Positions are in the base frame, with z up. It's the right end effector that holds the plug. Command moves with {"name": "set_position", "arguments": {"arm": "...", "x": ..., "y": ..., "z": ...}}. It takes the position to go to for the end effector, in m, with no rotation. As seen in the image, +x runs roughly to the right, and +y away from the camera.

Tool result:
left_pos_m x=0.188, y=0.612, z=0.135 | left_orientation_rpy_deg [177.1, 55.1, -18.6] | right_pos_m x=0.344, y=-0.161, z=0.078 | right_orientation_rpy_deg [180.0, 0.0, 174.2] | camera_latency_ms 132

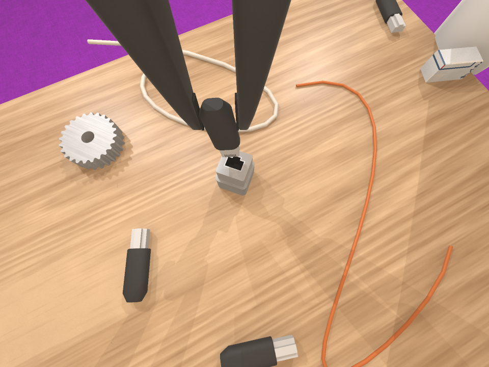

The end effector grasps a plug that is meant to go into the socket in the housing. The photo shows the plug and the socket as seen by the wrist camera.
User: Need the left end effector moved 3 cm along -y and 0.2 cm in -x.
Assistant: {"name": "set_position", "arguments": {"arm": "left", "x": 0.186, "y": 0.582, "z": 0.135}}
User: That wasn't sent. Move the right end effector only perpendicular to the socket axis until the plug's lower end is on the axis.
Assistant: {"name": "set_position", "arguments": {"arm": "right", "x": 0.346, "y": -0.164, "z": 0.078}}
